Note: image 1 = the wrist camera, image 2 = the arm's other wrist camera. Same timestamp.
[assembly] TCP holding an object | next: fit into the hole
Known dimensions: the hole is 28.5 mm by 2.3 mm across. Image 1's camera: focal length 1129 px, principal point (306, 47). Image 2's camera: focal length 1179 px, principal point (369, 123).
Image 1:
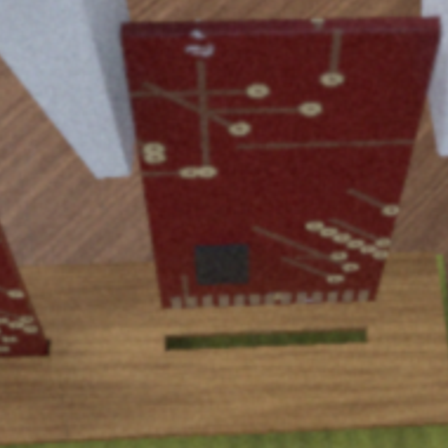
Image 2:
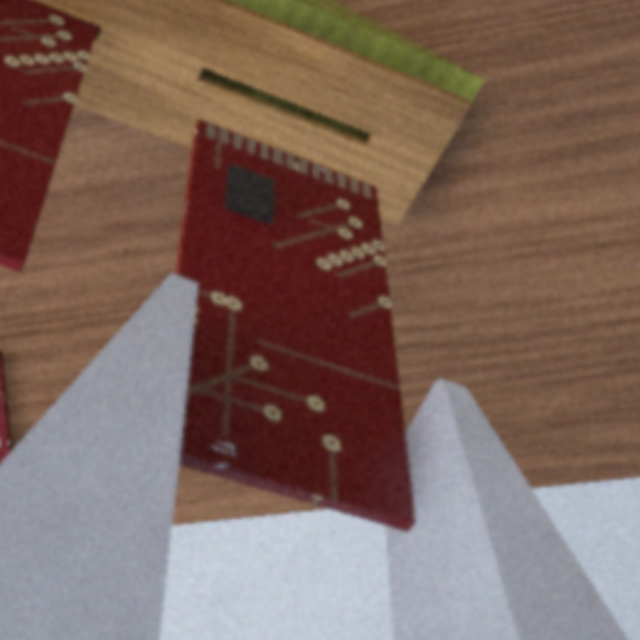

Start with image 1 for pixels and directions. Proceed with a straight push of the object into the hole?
Yes. It's lined up and straight, so push it straight in.
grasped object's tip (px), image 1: (268, 300)
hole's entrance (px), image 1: (267, 338)
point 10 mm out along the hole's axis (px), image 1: (268, 311)
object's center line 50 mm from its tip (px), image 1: (279, 95)
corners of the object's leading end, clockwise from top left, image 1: (161, 298), (374, 290), (375, 302), (161, 310)
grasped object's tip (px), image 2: (287, 156)
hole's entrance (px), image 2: (287, 108)
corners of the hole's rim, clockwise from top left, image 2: (203, 68), (374, 135), (367, 147), (197, 80)
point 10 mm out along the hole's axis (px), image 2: (287, 143)
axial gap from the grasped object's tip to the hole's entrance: 13.8 mm
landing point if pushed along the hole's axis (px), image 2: (287, 108)
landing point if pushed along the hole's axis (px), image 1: (267, 338)
